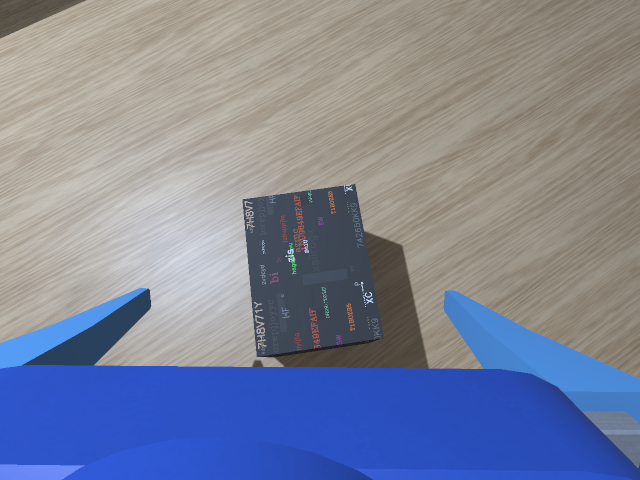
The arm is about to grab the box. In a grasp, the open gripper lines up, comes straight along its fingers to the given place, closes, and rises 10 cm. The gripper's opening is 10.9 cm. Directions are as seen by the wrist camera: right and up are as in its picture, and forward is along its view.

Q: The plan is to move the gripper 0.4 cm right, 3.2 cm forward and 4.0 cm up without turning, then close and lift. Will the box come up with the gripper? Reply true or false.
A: true
